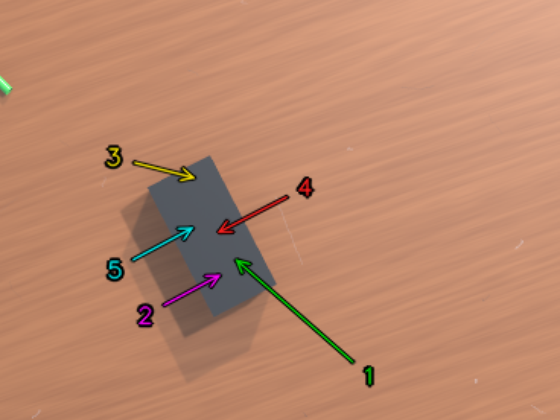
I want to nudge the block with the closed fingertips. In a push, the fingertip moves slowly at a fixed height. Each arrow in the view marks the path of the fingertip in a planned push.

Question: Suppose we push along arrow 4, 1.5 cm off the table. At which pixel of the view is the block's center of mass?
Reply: (211, 235)

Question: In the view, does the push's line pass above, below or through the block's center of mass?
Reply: Through it

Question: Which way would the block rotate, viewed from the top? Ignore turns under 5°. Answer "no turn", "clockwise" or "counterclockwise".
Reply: no turn
